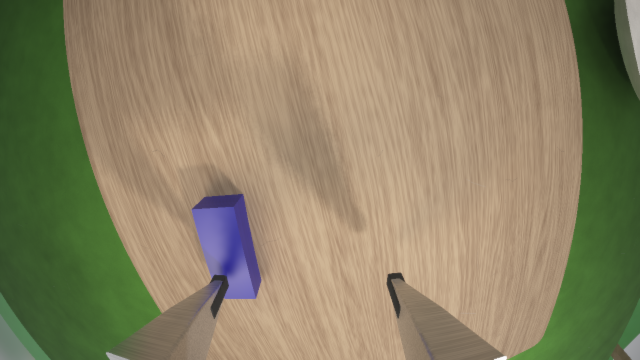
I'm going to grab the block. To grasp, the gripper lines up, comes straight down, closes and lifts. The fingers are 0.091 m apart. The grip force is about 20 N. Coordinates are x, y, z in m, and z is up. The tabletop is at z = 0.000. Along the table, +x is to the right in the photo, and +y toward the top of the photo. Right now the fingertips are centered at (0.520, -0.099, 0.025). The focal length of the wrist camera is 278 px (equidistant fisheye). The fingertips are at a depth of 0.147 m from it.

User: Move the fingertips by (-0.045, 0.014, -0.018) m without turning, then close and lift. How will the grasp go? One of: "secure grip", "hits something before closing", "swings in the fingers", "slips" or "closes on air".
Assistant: secure grip

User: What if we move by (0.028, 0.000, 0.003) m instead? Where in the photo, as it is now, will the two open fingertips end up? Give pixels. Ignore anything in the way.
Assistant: (273, 286) and (433, 278)

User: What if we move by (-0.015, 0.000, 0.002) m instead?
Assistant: (202, 280) and (360, 282)

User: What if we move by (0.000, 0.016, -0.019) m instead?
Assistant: (232, 240) and (383, 238)

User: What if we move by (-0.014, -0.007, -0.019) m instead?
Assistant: (217, 270) and (357, 271)

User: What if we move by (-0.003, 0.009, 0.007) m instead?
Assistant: (218, 275) and (386, 274)
